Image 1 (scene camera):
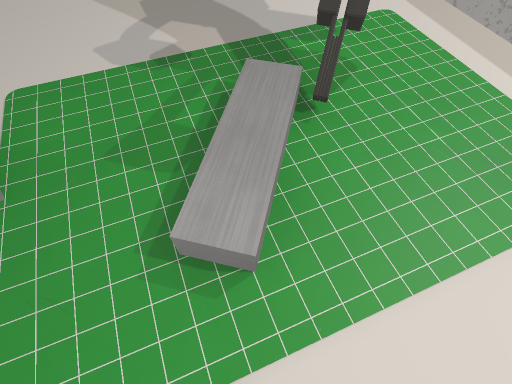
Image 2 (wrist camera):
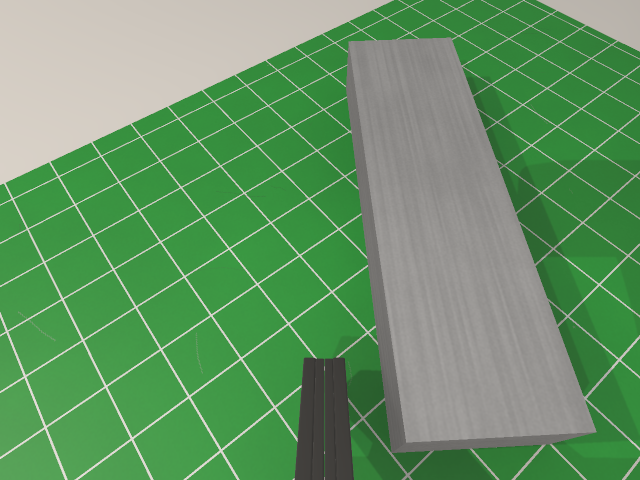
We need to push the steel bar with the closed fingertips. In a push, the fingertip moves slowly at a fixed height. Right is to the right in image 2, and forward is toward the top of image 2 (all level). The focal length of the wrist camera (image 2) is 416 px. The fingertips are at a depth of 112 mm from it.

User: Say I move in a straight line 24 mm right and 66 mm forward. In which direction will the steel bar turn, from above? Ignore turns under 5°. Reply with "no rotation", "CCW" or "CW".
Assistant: no rotation

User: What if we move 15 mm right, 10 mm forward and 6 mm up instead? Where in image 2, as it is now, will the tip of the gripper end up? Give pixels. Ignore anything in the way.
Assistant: [379, 334]
